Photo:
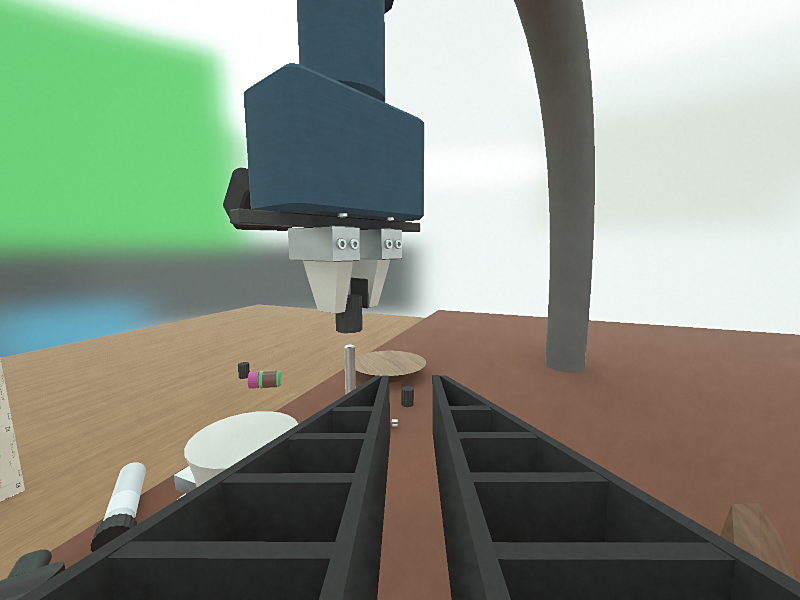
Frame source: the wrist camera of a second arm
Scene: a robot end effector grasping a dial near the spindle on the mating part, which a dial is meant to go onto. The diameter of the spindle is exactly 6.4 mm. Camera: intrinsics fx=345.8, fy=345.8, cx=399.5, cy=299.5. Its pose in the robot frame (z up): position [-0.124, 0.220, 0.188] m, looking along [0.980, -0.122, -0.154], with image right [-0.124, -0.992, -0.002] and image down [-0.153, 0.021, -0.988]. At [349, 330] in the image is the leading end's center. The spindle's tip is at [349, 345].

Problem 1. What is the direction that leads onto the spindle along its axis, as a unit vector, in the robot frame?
[0.00, 0.00, -1.00]

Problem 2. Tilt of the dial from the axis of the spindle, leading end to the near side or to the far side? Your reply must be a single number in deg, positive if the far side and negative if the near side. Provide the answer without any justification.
0

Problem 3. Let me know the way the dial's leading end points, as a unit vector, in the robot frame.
[0.00, 0.00, -1.00]

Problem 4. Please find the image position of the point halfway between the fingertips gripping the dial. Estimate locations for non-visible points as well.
[348, 308]

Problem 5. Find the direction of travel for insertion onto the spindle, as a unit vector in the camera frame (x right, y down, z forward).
[0.00, 0.99, 0.15]

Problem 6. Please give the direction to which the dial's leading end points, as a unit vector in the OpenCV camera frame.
[0.00, 0.99, 0.15]

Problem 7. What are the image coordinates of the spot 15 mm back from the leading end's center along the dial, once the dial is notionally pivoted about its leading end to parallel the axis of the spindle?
[348, 304]

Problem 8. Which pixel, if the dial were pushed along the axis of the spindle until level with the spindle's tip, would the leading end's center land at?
[349, 347]
